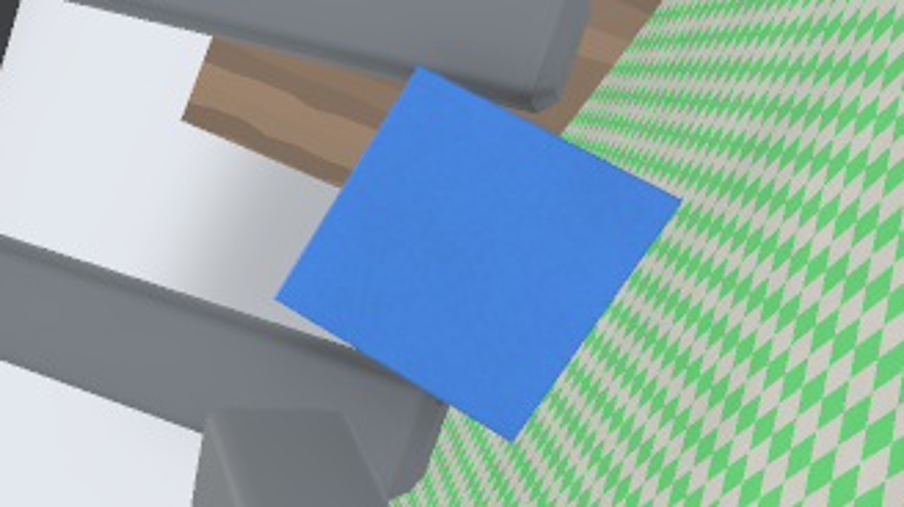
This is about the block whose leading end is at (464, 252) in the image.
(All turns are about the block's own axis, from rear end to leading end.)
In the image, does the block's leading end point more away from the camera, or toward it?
Toward

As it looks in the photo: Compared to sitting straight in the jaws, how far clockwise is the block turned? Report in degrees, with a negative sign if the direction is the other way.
14

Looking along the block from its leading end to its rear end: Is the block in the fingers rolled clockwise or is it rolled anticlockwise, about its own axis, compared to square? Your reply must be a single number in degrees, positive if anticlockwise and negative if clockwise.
-14
